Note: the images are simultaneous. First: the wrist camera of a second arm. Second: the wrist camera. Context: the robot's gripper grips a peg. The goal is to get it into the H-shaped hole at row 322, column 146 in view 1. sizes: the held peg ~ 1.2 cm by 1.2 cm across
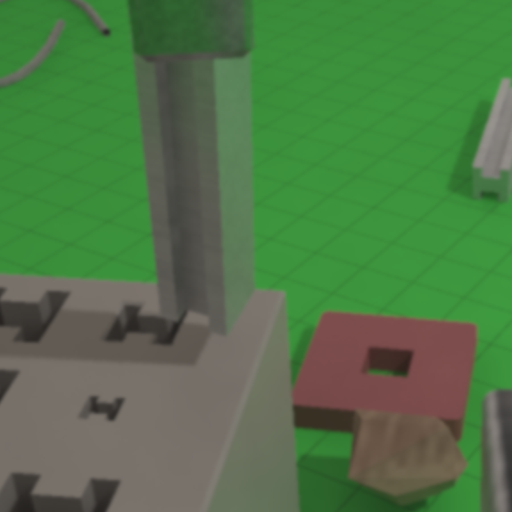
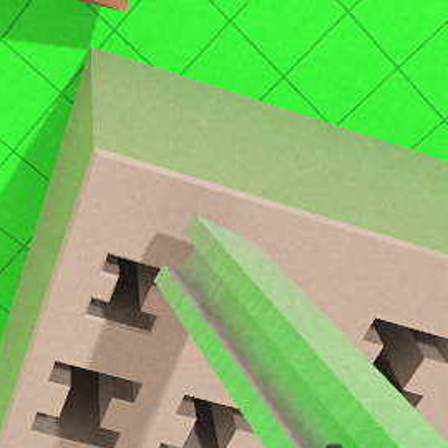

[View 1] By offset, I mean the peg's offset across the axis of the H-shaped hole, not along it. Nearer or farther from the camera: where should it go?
farther

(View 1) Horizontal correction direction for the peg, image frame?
left

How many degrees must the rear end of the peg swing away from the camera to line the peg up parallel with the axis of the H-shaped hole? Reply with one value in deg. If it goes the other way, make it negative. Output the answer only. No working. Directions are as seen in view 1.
+13.2

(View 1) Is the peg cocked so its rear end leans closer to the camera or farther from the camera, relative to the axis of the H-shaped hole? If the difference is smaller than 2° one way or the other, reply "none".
closer

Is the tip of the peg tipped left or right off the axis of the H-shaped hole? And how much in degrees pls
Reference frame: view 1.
left, 1.5°

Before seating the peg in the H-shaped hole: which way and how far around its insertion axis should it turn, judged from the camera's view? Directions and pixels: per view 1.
counterclockwise 11.3°

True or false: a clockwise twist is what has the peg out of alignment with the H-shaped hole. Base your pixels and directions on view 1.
True
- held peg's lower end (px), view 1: (208, 304)
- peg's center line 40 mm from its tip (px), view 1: (196, 112)
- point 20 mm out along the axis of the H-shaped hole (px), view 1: (132, 225)
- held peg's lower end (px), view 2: (203, 260)
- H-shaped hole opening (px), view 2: (130, 295)
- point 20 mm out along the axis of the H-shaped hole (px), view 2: (135, 358)
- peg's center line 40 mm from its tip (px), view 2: (316, 400)
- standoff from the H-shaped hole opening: 9.1 mm
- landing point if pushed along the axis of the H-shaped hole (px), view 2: (197, 235)
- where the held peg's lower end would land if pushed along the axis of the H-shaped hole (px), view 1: (213, 348)

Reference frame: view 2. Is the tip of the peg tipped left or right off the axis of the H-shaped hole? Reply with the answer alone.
left

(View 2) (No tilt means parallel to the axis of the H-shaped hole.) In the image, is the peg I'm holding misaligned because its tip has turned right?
No
